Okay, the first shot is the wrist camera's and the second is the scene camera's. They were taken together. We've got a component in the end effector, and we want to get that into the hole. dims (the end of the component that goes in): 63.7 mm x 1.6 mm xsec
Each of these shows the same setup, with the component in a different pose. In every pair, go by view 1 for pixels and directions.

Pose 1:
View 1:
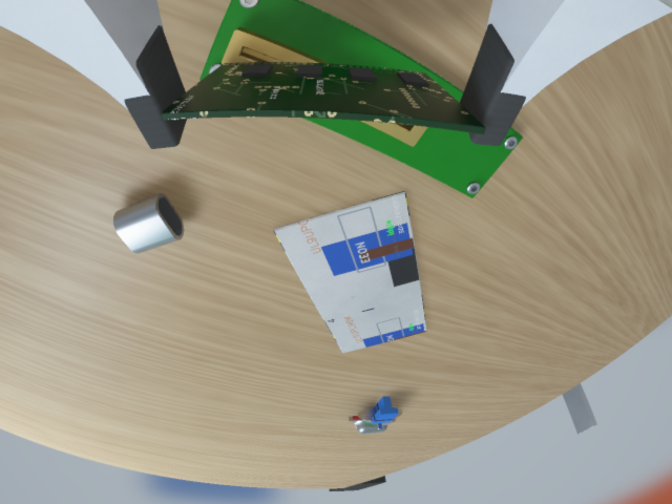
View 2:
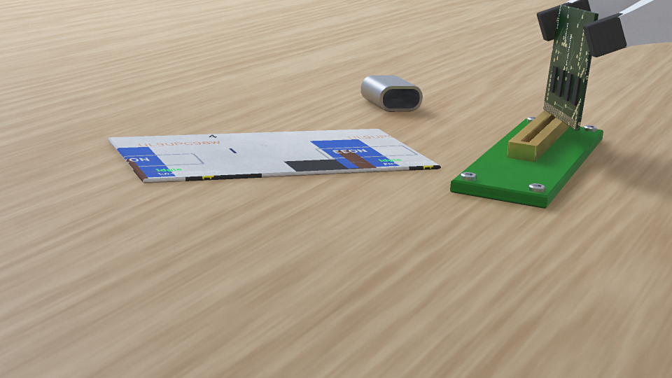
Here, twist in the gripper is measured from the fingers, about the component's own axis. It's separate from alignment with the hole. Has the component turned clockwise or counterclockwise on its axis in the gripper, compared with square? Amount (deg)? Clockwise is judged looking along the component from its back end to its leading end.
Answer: clockwise, 3°
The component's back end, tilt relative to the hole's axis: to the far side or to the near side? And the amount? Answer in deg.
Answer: near side, 5°
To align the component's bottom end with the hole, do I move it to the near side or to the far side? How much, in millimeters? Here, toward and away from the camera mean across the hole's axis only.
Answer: far side, 9.7 mm
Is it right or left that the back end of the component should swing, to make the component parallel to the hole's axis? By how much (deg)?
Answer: right, 3°
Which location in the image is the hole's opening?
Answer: [333, 89]
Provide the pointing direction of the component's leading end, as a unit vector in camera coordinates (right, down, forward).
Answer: [-0.03, -0.66, 0.75]
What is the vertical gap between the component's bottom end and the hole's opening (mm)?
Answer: 2.8 mm

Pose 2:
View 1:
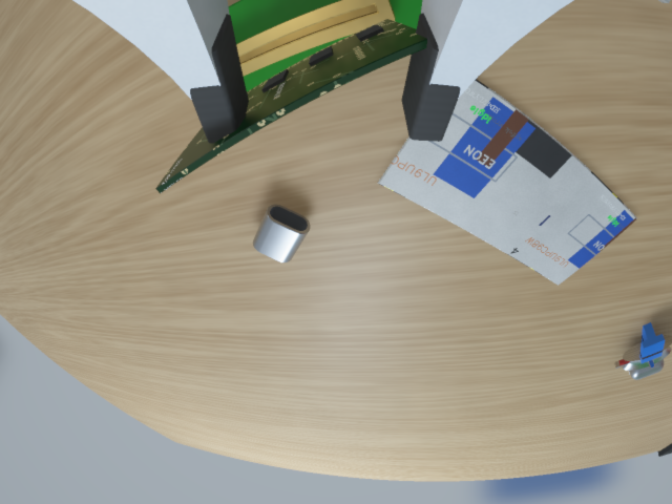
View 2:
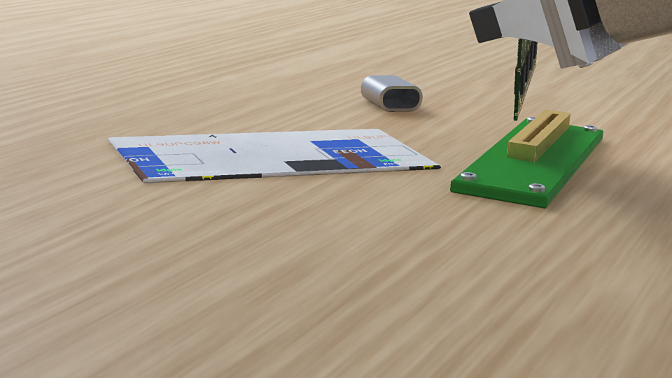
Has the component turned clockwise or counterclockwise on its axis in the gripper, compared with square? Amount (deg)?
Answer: counterclockwise, 28°
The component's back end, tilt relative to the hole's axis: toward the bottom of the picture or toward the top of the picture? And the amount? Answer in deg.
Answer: up, 4°
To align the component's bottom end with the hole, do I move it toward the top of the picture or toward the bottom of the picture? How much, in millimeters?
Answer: up, 5.8 mm
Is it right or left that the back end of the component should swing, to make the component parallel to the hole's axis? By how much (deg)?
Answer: left, 11°
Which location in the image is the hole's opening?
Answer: [286, 39]
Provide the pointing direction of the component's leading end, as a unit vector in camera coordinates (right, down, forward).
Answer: [-0.03, -0.66, 0.75]
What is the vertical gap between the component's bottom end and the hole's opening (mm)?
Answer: 15.4 mm
